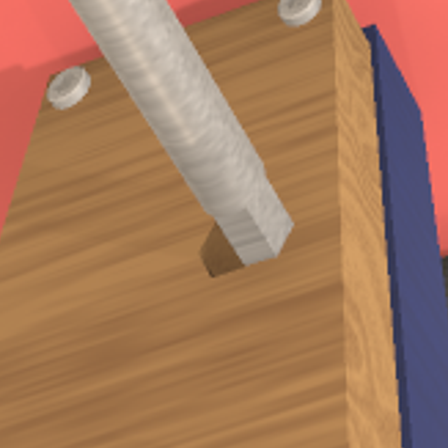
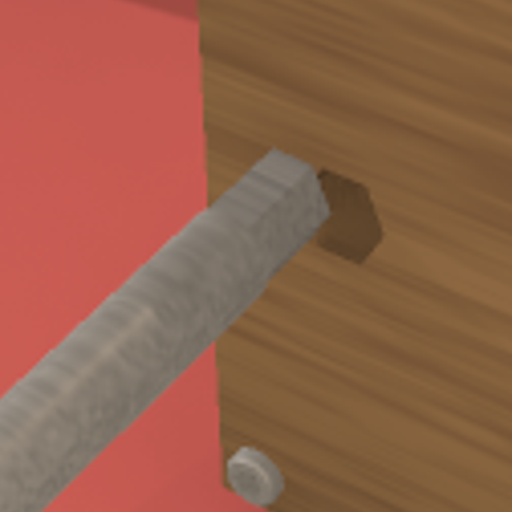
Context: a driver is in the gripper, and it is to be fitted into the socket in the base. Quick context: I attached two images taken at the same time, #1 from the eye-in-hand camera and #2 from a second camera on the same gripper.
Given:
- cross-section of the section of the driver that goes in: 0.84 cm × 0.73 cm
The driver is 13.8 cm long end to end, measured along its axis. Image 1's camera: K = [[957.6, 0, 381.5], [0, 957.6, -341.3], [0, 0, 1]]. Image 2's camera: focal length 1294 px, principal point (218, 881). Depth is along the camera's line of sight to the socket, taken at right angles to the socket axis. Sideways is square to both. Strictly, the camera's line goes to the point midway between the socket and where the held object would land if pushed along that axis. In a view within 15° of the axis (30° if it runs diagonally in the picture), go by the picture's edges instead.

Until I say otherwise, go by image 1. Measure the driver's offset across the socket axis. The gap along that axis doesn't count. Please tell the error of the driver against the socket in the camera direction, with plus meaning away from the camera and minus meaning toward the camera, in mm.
-3.3 mm
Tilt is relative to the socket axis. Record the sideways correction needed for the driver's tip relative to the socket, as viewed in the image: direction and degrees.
Right, 2°
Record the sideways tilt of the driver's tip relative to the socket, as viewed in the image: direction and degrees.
Left, 2°
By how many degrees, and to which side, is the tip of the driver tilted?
2° to the left
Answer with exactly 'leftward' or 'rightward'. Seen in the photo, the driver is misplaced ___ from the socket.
rightward
